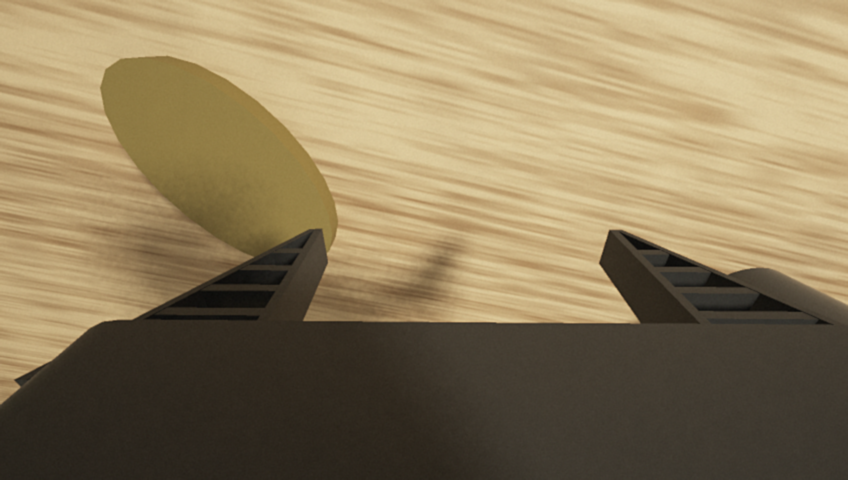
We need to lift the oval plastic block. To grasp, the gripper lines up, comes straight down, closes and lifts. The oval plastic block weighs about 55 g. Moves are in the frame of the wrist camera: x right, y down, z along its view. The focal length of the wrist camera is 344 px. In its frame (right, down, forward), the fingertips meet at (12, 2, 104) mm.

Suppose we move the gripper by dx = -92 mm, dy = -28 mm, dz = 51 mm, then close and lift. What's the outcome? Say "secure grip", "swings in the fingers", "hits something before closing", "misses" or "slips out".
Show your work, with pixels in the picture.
Open fingertips: (156, 182) and (340, 182)
Their height above the table: 4 mm
Way in: clear.
The fingers overlap it by 9 mm from their tips.
Width at the pads: 73 mm
Once gripped, the pads press on it about 20° from head-on.
Weight: about 55 g
Center of mass: (235, 173), 5 mm horizontally from the middle of where it's gripped
The pads can hold that.
Answer: secure grip

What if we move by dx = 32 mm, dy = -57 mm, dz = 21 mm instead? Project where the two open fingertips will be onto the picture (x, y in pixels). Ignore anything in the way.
(428, 89) and (662, 88)

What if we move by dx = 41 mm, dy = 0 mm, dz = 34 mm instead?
(451, 244) and (661, 245)
